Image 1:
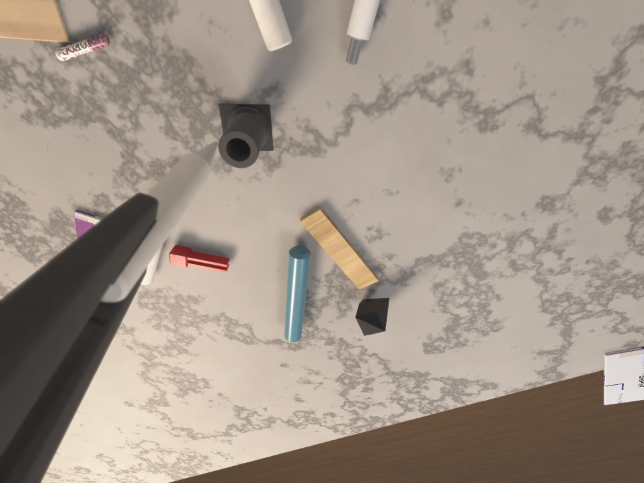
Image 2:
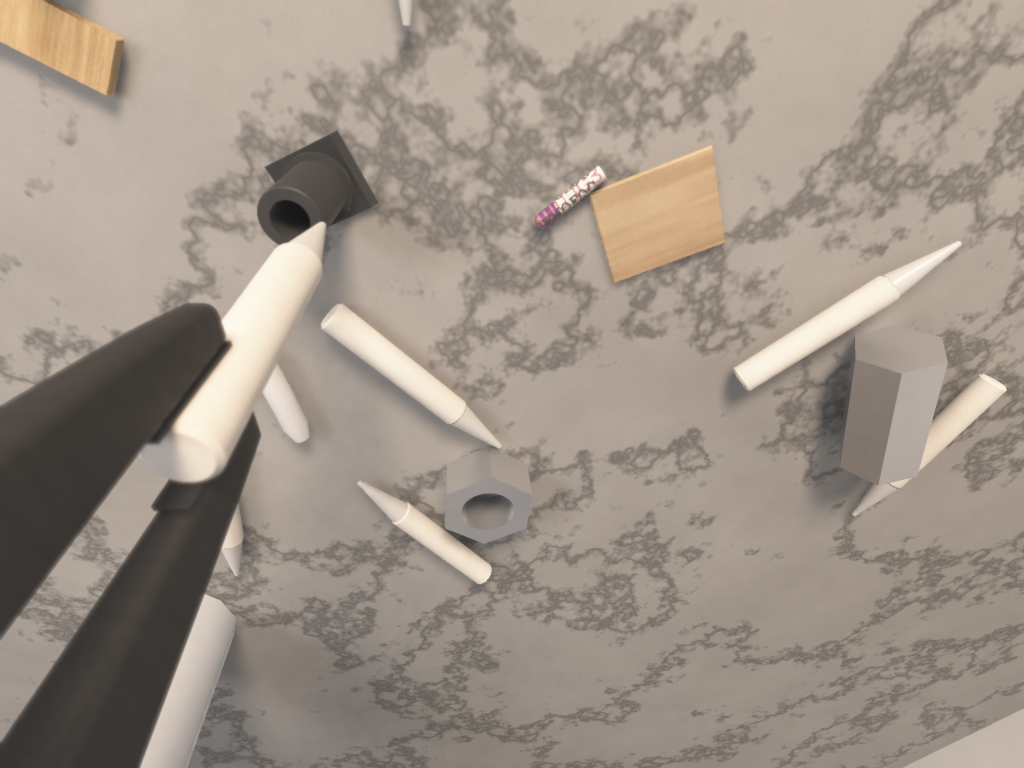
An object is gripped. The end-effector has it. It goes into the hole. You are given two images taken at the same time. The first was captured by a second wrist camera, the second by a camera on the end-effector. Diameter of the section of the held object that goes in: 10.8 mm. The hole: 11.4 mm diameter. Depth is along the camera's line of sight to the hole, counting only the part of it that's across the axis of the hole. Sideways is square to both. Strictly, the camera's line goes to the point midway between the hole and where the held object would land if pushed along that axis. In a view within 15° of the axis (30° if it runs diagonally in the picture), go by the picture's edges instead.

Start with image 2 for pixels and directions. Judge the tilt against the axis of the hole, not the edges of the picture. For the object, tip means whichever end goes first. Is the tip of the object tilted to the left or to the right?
The tip is tilted to the left.
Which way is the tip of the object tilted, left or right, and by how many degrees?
Left, 3 degrees
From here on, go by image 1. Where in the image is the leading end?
(215,143)
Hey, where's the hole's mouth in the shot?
(238,150)
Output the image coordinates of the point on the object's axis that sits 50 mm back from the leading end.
(172,196)
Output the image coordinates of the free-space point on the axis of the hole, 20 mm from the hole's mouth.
(229,168)
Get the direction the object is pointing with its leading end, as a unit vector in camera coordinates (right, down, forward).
[0.03, -0.58, 0.81]
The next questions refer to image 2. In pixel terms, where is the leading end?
(322,225)
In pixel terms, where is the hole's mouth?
(290,219)
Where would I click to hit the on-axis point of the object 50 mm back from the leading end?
(269,311)
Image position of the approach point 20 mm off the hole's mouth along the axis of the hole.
(265,247)
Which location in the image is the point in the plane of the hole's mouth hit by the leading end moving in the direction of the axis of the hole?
(325,221)
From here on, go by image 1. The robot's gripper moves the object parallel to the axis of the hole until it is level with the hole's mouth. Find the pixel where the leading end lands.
(217,141)
